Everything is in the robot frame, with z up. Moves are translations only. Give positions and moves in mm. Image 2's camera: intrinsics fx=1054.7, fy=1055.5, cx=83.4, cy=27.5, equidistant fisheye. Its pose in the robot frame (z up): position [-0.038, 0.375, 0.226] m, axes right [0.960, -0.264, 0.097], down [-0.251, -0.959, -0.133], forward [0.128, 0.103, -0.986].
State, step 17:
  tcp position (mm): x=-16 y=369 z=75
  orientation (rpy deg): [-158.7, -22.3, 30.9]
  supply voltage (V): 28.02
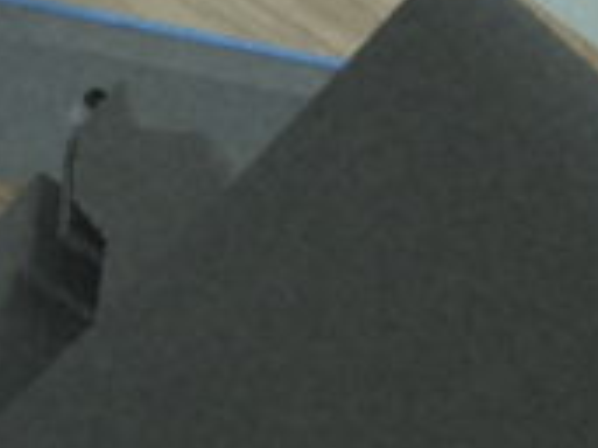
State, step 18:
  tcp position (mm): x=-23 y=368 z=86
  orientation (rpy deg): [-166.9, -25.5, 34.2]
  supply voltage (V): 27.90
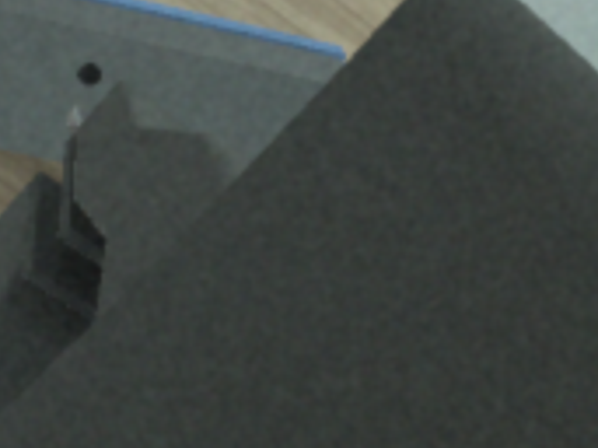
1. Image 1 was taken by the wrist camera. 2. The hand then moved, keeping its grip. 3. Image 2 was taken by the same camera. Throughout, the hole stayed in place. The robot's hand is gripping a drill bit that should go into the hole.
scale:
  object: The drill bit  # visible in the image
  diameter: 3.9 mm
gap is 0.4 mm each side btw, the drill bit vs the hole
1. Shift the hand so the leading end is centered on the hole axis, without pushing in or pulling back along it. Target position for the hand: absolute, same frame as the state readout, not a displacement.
x=-21 y=366 z=86
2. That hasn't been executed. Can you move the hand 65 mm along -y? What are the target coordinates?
x=-23 y=303 z=86
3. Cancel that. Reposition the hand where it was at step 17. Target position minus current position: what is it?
x=7 y=1 z=-11
